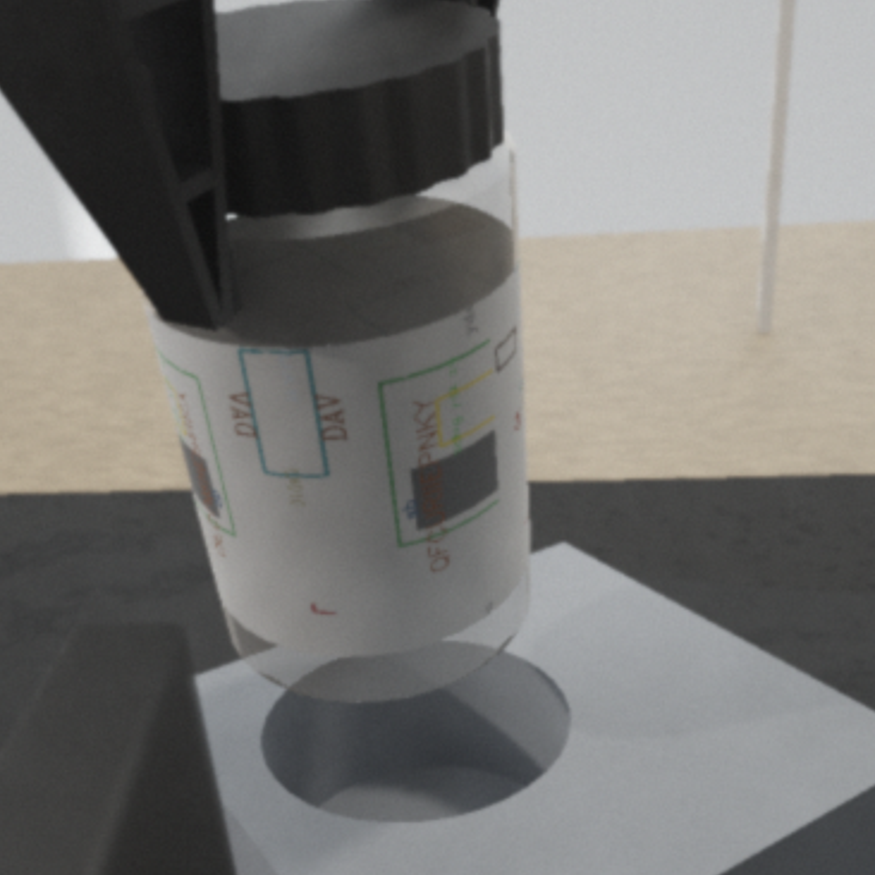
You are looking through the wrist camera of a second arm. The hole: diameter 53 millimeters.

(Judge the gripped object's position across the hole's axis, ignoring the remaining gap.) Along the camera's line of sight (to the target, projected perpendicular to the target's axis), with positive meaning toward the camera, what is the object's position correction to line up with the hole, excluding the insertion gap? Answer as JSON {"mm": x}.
{"mm": 2.9}
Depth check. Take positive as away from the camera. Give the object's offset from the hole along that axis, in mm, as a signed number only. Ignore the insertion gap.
+2.9
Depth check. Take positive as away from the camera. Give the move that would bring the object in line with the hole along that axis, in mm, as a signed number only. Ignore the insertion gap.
-2.9
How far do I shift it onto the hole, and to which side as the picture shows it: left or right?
3.9 mm to the right
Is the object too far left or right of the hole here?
left
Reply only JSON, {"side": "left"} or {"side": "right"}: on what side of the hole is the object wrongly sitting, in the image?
{"side": "left"}
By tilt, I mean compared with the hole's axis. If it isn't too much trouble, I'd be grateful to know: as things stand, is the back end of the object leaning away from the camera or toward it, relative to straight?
Toward
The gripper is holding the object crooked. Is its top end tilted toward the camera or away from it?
toward
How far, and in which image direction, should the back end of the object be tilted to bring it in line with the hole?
1.5° to the right
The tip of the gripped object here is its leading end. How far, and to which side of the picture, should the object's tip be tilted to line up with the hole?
1.5° to the left
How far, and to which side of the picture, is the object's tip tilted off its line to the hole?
1.5° to the right
